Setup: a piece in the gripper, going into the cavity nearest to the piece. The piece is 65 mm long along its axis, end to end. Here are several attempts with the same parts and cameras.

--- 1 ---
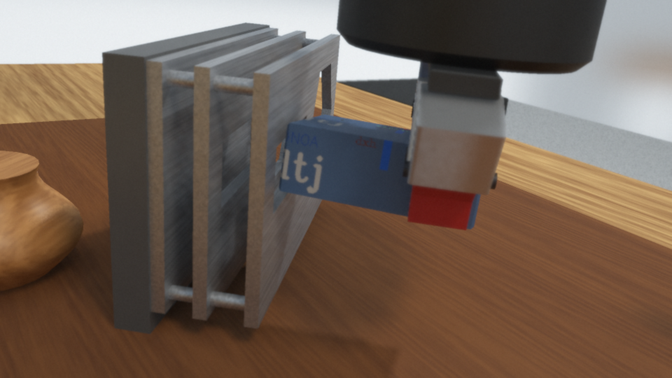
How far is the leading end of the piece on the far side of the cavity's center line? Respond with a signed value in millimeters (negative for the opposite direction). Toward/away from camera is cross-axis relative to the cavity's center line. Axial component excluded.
-0.3

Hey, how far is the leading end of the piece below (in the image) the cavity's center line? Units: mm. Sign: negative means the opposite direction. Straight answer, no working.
-4.8
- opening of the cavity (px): [291, 160]
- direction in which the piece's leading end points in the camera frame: [-0.97, -0.19, 0.18]
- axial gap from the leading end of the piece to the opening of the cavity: 3.6 mm

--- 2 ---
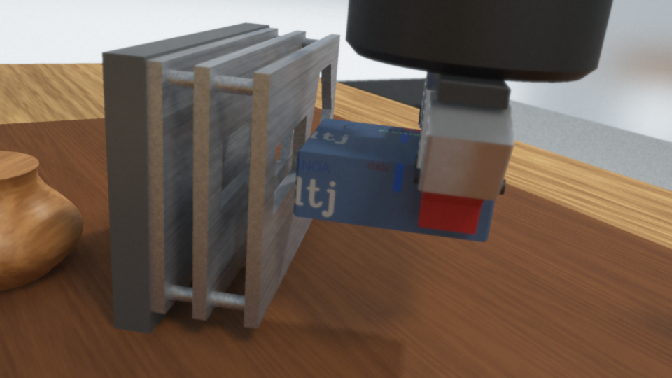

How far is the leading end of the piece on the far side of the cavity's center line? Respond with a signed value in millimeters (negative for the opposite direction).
0.0

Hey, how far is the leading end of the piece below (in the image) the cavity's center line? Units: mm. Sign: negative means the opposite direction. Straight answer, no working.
0.0
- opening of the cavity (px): [291, 160]
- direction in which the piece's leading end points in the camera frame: [-0.99, -0.13, 0.11]
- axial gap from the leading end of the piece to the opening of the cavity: 6.7 mm

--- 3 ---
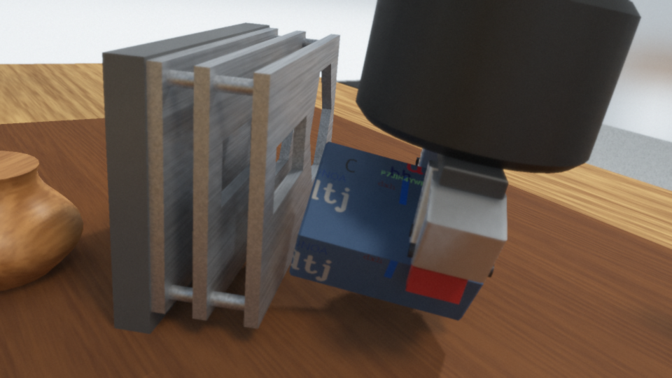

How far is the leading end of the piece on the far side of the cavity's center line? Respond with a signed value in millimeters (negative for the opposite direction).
5.0

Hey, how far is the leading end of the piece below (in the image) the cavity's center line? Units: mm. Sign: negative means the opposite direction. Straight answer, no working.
15.6
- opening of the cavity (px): [291, 160]
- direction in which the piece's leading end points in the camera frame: [-0.96, -0.26, -0.01]
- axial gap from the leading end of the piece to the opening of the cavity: 7.6 mm

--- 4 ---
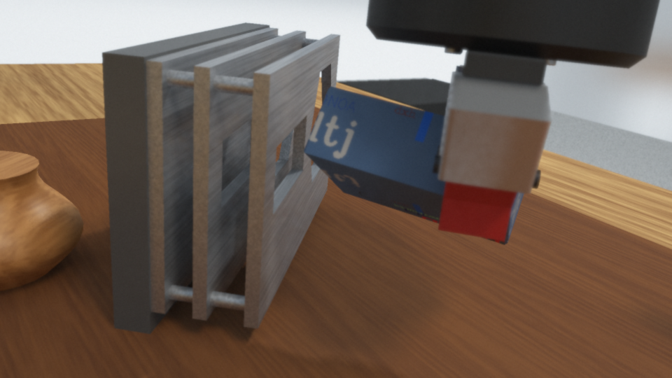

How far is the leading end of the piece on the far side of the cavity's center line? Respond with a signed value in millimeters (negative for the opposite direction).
-8.9

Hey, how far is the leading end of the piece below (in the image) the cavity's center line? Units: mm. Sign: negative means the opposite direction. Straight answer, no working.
-7.7
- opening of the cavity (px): [291, 160]
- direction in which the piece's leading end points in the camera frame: [-0.90, -0.29, 0.32]
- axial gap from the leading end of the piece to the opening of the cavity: 16.7 mm

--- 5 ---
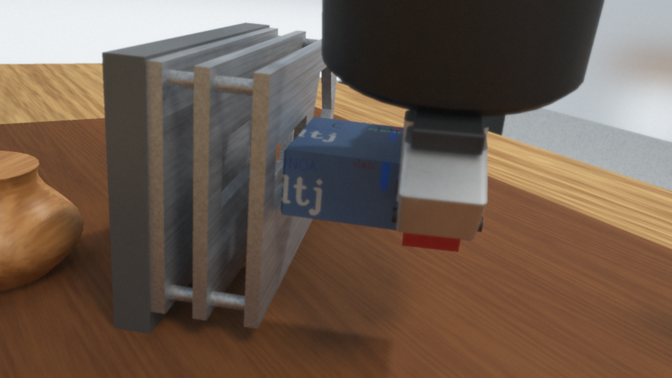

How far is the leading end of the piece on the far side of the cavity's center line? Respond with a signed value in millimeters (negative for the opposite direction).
-0.3

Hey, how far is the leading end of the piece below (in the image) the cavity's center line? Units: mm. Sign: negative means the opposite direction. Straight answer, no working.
0.0
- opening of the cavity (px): [291, 160]
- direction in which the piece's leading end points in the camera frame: [-0.99, -0.13, 0.11]
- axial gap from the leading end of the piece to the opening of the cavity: 2.3 mm

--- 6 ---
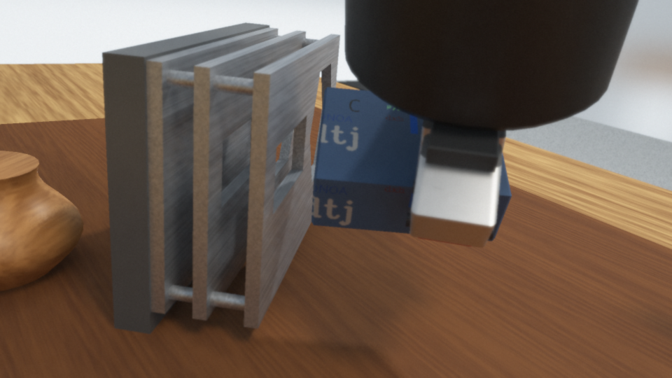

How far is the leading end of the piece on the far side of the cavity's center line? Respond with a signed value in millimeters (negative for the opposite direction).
-1.4

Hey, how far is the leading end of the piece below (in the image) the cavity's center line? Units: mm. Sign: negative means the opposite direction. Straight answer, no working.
-4.0
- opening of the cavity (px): [291, 160]
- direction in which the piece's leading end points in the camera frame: [-1.00, -0.09, -0.01]
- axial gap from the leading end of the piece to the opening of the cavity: 9.8 mm

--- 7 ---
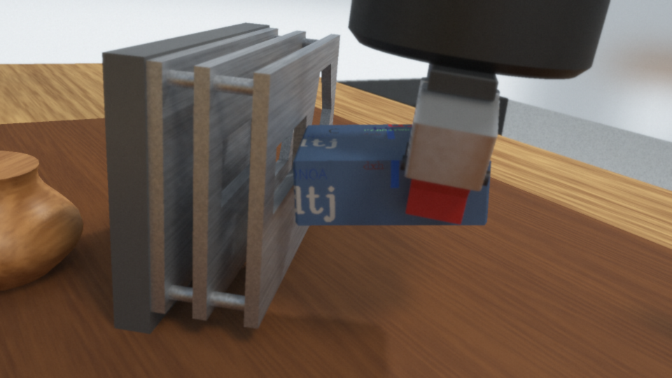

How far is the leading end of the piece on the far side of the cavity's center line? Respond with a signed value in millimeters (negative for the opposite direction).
2.2

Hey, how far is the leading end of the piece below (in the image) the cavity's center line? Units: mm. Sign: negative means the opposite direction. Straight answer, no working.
3.4
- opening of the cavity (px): [291, 160]
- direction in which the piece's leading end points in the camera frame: [-1.00, 0.00, 0.05]
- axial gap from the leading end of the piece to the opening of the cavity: 3.8 mm
